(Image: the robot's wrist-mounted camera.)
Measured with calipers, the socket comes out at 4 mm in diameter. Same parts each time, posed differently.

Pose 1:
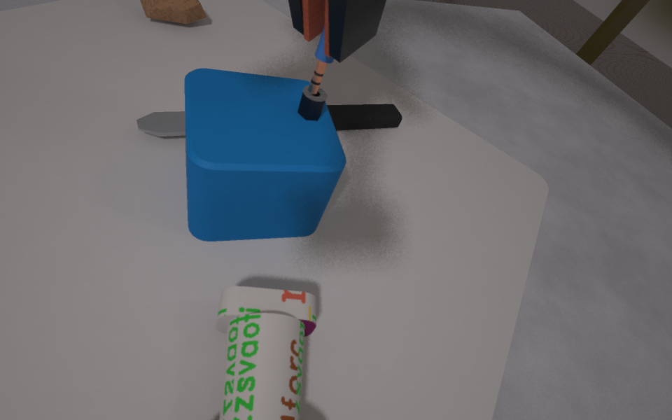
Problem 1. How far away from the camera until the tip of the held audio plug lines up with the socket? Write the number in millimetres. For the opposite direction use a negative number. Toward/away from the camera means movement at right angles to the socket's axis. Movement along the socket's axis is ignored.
3.2

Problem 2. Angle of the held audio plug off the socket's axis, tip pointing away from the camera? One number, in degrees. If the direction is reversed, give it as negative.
-2

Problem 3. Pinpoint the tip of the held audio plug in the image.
[312, 92]

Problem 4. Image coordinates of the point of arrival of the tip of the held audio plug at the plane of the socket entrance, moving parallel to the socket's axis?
[310, 96]

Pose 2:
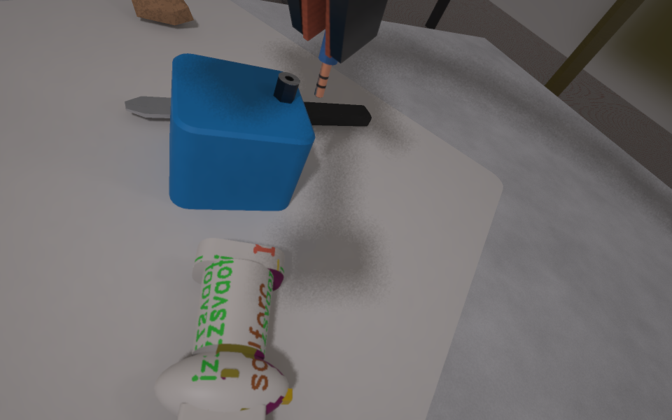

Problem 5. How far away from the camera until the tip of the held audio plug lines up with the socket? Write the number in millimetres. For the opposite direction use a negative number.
25.8

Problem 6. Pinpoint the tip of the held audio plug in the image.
[318, 96]

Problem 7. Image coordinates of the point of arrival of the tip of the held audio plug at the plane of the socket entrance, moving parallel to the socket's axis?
[309, 120]

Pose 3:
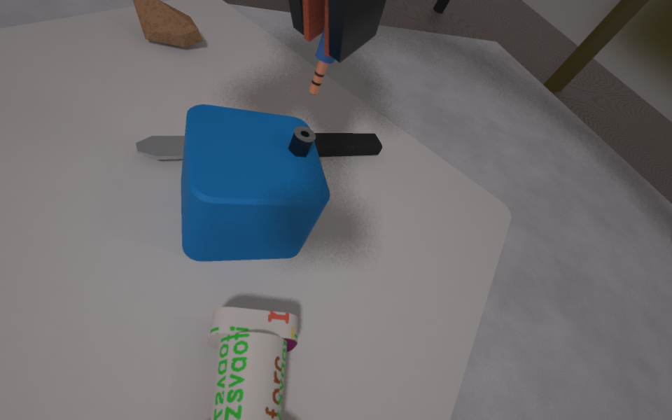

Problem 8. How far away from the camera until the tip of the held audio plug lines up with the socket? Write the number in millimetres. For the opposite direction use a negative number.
5.5

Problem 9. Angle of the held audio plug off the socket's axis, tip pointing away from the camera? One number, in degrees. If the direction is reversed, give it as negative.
-2

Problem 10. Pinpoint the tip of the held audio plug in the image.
[312, 92]

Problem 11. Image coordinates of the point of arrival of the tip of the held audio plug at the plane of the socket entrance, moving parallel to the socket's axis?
[295, 138]

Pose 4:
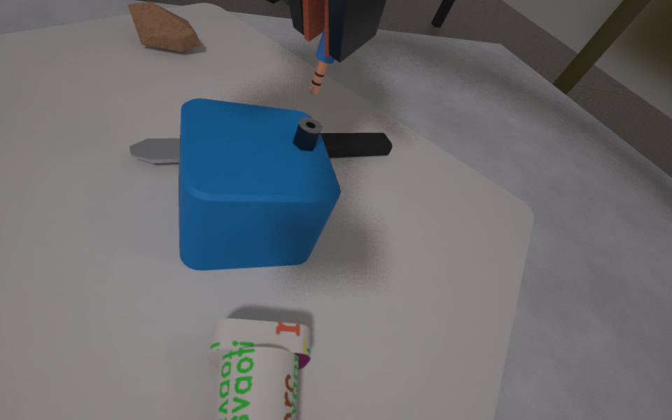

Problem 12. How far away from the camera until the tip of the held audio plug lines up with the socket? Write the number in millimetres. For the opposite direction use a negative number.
-2.7

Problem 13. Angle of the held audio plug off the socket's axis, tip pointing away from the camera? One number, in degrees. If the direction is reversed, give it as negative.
0

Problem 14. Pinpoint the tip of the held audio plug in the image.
[312, 92]

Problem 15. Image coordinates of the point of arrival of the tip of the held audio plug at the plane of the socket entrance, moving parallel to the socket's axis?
[304, 118]

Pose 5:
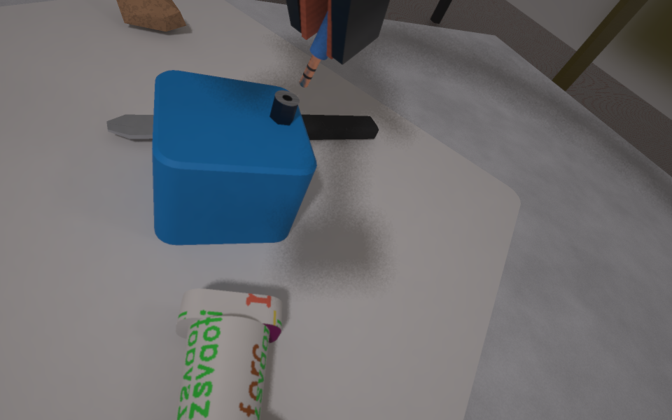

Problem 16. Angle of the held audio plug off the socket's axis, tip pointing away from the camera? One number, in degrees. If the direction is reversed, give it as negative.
4

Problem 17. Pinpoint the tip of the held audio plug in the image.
[302, 85]

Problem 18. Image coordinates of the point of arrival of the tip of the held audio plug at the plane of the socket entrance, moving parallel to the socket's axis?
[297, 101]

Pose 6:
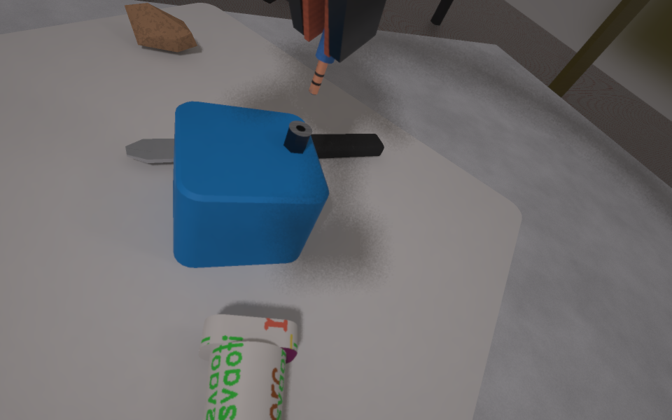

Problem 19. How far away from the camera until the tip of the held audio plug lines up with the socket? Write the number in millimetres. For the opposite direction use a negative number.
0.0

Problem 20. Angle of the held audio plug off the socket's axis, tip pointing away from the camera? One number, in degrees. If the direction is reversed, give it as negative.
0

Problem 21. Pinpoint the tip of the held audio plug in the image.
[312, 92]

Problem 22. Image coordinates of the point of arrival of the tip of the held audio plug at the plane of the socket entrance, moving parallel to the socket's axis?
[300, 128]

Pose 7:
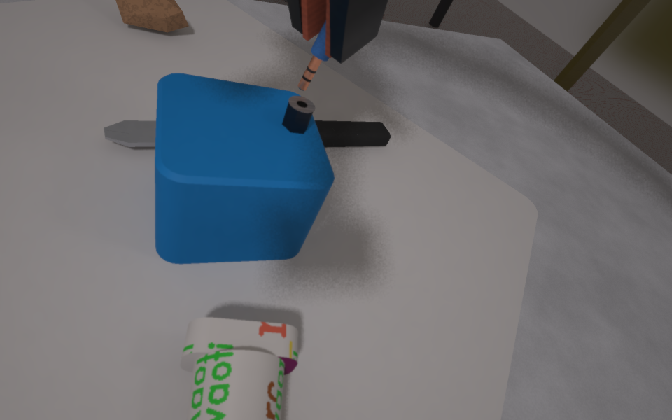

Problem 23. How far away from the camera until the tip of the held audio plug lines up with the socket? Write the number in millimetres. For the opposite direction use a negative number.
-8.6

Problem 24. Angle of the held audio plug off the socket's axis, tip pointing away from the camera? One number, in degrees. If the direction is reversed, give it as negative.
-3

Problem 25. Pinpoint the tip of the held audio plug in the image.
[301, 88]

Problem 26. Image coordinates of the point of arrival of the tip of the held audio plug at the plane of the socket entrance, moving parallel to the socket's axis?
[300, 90]

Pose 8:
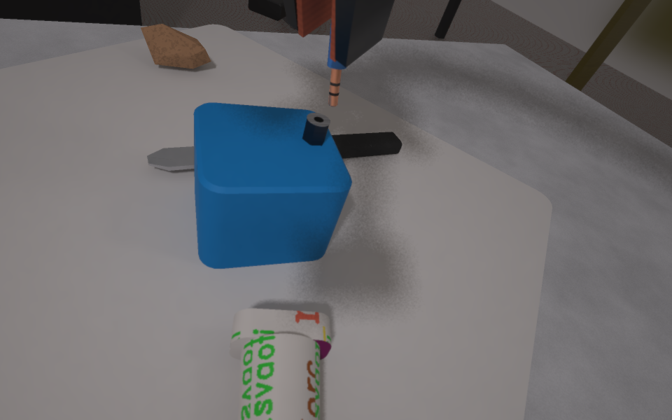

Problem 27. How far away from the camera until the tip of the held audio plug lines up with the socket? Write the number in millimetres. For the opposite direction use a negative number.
7.3

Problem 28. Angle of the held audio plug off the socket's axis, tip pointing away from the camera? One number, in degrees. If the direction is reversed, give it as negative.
-5

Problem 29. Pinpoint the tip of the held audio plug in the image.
[332, 105]

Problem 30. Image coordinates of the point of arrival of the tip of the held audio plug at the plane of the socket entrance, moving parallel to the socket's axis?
[325, 131]
